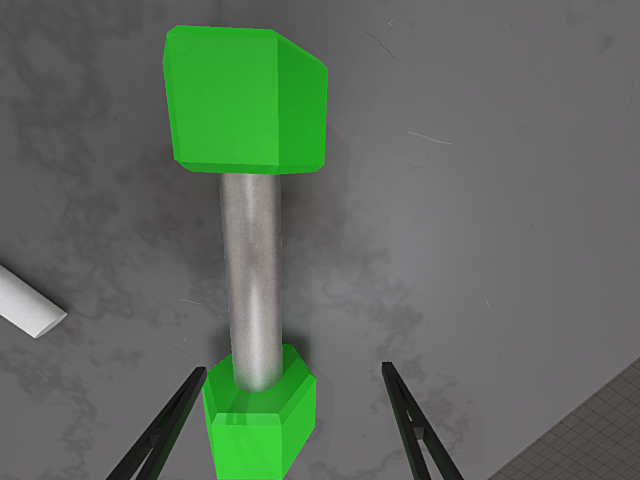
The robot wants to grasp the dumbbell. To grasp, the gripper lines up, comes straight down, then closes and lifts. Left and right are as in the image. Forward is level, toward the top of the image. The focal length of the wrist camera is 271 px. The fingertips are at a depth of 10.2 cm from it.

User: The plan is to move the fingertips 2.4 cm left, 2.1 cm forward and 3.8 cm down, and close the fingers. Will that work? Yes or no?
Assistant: Yes
